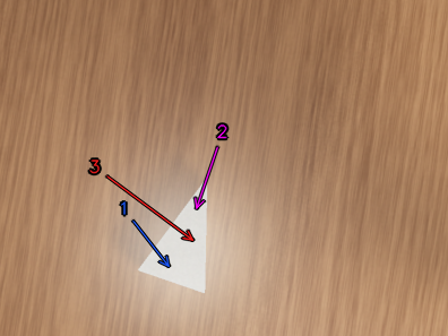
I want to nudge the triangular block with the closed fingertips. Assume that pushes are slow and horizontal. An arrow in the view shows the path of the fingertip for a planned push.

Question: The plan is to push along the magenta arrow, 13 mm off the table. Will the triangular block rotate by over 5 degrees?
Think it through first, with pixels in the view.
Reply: The push goes from (217, 147) to (196, 208).
In the view, it goes mostly down.
The center of mass is at (183, 247).
The push's line passes through the center of mass.
Pushing down, through the center of mass, slides it with almost no turn.
Answer: No.
